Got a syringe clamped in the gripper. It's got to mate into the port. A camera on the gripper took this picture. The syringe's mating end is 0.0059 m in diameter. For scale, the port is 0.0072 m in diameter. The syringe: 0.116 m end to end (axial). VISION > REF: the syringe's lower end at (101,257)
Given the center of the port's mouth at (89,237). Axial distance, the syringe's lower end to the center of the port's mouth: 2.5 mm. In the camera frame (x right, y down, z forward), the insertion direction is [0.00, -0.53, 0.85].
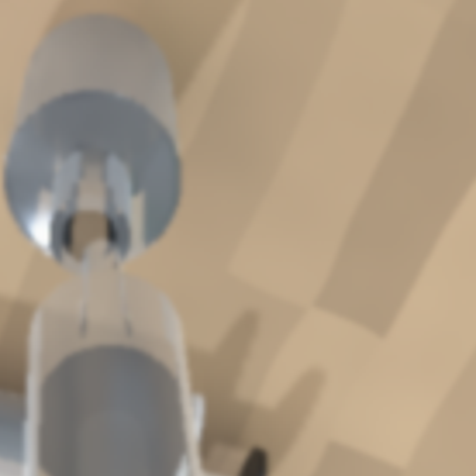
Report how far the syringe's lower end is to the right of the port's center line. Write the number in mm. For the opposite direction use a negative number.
2

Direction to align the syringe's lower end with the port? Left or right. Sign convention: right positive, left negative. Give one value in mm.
-2

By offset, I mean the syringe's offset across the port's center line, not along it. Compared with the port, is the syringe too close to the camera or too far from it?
Too far

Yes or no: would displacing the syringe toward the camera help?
Yes

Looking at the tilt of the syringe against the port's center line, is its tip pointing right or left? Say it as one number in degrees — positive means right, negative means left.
-2

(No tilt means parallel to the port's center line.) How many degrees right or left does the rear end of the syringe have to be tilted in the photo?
2° left.

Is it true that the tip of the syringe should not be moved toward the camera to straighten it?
Yes

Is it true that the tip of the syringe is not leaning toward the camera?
No

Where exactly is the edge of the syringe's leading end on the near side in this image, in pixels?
(102,240)

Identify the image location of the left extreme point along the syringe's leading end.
(83,256)

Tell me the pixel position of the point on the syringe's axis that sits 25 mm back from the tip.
(106,346)

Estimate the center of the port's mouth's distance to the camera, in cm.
20.4 cm

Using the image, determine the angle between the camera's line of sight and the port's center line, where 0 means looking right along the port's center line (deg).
18 degrees

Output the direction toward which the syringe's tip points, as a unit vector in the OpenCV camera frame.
[-0.03, -0.60, 0.80]

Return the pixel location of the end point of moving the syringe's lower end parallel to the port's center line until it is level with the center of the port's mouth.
(102,250)

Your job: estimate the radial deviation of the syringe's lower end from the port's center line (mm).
2 mm
